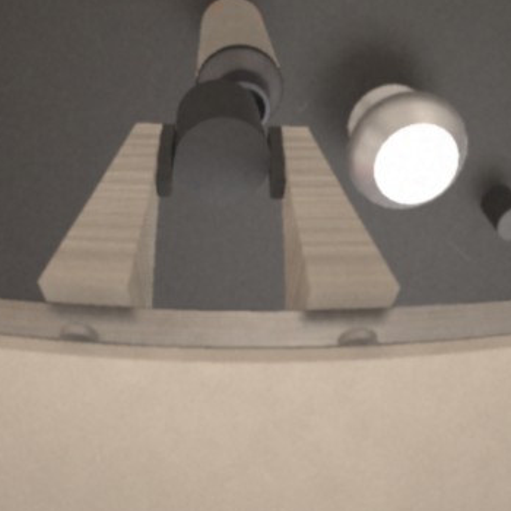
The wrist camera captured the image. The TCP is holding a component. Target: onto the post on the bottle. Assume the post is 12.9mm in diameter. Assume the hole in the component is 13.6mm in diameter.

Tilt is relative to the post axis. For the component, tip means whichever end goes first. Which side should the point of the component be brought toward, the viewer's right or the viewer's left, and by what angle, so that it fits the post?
The viewer's right, 2°
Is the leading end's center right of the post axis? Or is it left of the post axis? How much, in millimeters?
Left, 5.4 mm
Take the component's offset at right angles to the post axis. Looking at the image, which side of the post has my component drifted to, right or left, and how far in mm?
Left, 5.4 mm
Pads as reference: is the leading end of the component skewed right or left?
Left
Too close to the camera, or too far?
Too close.
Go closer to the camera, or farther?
Farther.
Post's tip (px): (242, 109)
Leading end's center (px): (217, 117)
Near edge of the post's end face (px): (240, 82)
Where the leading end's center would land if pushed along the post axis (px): (217, 101)
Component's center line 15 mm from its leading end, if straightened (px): (217, 148)
